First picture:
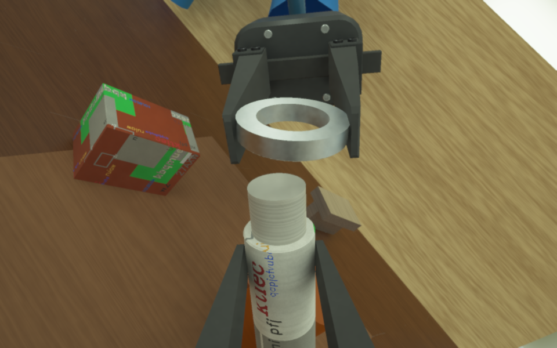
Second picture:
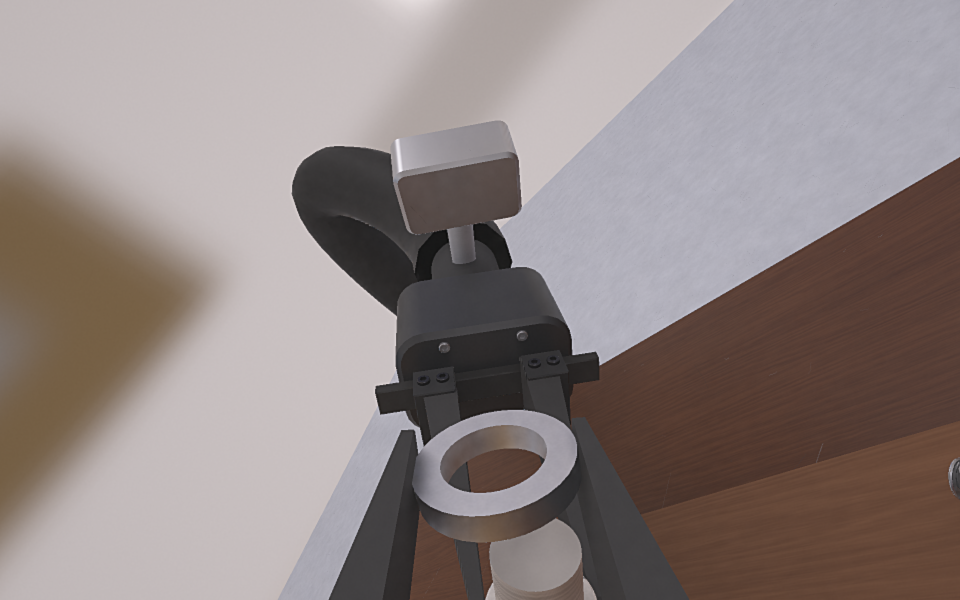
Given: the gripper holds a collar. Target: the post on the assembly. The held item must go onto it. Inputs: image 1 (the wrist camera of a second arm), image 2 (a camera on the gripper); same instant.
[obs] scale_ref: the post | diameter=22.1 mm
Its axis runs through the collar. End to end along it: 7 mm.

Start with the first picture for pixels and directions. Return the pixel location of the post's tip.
(276, 185)
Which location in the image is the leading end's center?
(291, 134)
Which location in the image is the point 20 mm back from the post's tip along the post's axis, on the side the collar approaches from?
(273, 135)
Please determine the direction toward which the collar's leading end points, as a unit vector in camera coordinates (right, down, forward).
[-0.03, 0.85, 0.52]
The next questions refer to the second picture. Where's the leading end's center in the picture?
(498, 480)
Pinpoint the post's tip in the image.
(534, 550)
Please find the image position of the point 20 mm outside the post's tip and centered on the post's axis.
(528, 487)
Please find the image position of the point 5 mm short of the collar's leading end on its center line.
(494, 462)
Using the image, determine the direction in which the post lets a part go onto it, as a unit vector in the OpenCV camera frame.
[0.11, 0.90, 0.42]
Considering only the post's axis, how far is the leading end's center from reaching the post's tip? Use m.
0.0207 m
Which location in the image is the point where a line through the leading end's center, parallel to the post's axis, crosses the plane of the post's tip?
(507, 545)
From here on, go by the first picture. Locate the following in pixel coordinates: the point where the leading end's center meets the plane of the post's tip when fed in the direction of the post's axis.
(293, 188)
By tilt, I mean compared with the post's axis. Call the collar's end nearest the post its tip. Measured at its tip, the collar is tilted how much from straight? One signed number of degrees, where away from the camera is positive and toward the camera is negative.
+6°
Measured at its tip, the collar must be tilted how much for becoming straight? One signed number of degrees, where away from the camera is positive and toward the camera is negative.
-6°
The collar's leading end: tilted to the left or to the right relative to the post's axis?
left
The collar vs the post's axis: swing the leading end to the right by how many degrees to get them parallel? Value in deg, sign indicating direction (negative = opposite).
5
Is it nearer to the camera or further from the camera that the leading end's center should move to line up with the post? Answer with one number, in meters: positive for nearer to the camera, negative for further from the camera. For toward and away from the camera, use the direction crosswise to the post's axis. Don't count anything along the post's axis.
-0.0027
